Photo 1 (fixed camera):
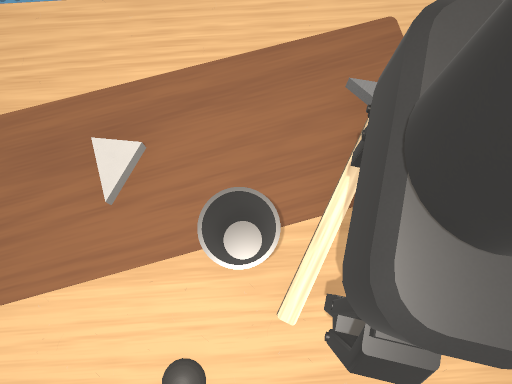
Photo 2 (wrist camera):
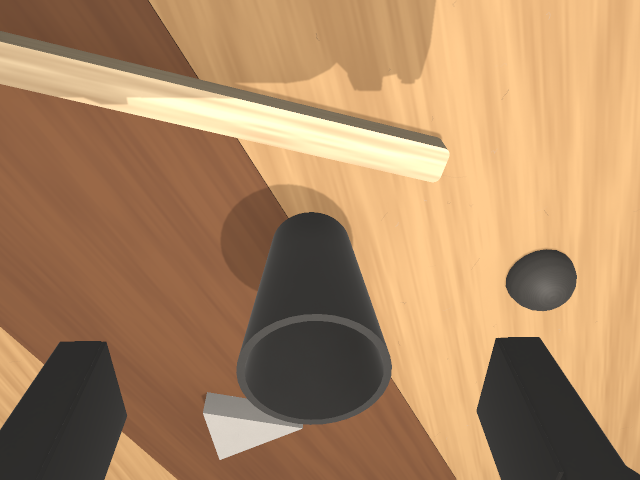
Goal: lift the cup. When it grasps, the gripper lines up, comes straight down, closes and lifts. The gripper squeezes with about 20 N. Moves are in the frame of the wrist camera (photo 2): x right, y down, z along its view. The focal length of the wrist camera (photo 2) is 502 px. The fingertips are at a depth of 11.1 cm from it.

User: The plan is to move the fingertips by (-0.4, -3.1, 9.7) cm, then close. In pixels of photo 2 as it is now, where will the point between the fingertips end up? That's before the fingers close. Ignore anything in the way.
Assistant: (302, 238)

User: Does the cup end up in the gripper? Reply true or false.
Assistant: false
